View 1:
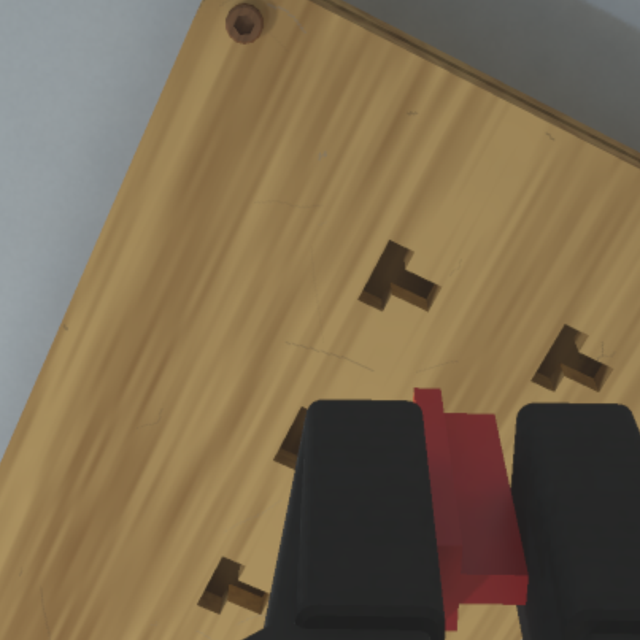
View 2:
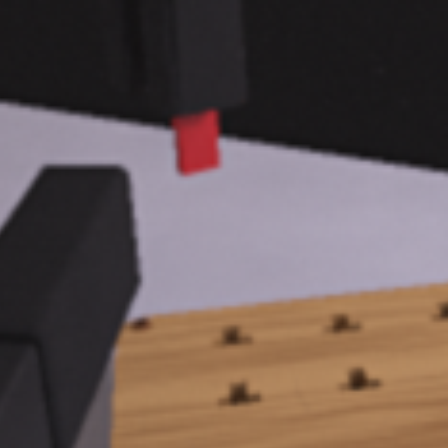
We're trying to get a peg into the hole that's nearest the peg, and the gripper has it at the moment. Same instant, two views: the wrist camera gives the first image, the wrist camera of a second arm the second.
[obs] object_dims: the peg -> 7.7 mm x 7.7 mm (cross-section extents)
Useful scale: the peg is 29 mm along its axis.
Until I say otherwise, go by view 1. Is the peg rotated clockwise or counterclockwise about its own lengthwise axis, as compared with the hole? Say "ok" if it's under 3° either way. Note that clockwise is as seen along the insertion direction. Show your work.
Across its tip, its midline runs from [412, 425] to [493, 426]
Matched to the hole, that would run from [416, 409] to [488, 442]
So it's rolled about 25° counterclockwise
Final answer: counterclockwise
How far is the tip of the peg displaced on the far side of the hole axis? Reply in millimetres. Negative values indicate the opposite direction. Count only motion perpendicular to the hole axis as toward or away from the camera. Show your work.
View 1: tip at [452, 425], hole at [404, 284]
View 2: tip at [192, 166], hole at [238, 393]
Let g be the gap along the axis, d the offset away from view 1's camera, and s the offset to the right in view 1
s ≈ 2.9 mm
In view 1 it looks 13.7 mm out along the axis: 0.33 g + 0.94 d - 0.02 s = 13.7
In view 2 it looks 43.2 mm out along the axis: 0.85 g + 0.31 d + 0.42 s = 43.2
Solving: g = 50.5 mm, d = -3.1 mm
Final answer: -3.1
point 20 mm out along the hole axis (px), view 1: [412, 343]
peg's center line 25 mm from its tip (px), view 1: [472, 560]
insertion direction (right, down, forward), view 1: [0.01, -0.46, 0.89]
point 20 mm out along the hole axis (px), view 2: [230, 307]
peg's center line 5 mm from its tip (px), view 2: [190, 140]
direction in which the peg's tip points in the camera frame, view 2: [0.01, 0.90, 0.43]
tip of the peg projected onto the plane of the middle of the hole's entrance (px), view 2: [217, 394]
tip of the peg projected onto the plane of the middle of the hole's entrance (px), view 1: [423, 256]
